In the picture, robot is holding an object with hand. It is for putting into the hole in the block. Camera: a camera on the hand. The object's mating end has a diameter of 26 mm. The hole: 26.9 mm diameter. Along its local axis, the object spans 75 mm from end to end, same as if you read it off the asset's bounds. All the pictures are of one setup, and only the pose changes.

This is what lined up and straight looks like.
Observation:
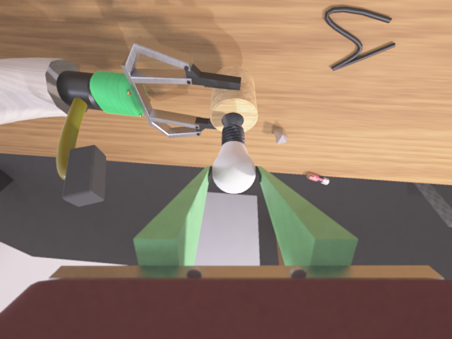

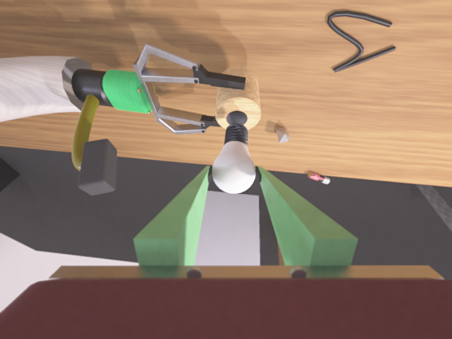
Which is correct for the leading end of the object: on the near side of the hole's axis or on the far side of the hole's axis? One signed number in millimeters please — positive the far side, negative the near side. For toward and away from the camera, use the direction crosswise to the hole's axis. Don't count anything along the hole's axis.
-7
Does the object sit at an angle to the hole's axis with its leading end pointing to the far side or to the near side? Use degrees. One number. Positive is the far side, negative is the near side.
0
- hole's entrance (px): (236, 118)

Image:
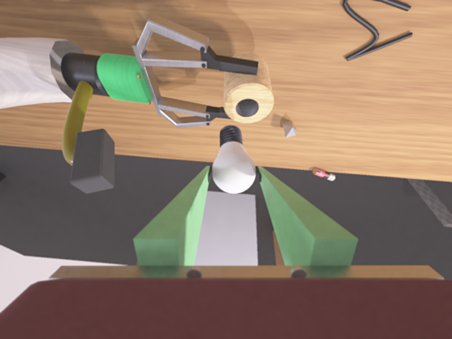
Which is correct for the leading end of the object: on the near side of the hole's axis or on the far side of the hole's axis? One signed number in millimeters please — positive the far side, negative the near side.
16
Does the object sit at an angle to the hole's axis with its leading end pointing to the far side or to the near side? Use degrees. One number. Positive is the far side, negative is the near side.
4
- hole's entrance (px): (247, 108)

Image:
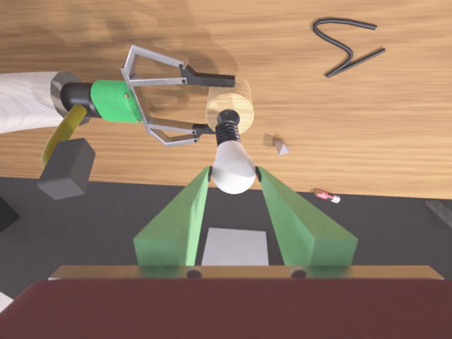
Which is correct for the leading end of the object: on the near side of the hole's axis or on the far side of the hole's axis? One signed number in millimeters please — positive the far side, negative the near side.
0
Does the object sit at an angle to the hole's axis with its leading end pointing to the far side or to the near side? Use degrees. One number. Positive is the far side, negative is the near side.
-20
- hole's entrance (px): (228, 119)

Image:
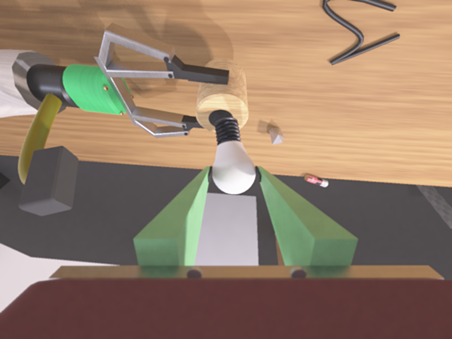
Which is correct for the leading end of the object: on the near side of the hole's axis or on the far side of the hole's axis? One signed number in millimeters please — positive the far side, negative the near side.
0
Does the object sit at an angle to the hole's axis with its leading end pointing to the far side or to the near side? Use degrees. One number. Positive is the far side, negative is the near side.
-18
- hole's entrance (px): (220, 119)

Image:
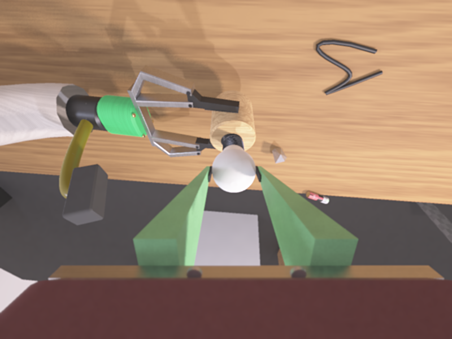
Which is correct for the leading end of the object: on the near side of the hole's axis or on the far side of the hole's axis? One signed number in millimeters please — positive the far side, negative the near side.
1
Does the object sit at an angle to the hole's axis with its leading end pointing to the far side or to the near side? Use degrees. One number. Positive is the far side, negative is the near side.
17
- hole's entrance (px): (231, 141)

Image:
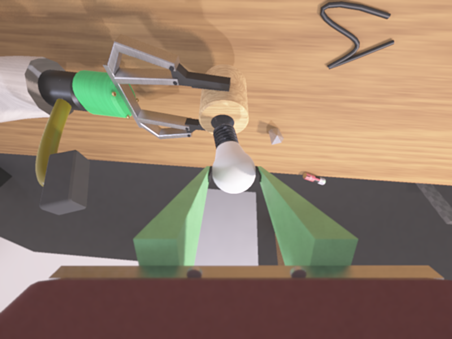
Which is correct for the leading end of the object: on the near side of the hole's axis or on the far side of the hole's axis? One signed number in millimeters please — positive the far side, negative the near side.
5
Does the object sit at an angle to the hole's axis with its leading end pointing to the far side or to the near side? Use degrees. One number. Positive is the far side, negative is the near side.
2
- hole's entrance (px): (222, 123)

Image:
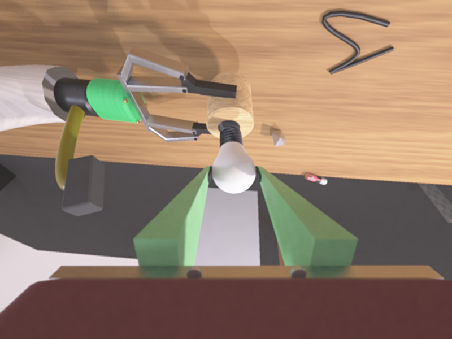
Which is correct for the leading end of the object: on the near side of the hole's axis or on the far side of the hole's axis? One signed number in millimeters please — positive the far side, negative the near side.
-1
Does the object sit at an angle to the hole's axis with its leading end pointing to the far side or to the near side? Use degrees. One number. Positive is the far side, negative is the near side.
7
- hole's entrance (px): (228, 128)
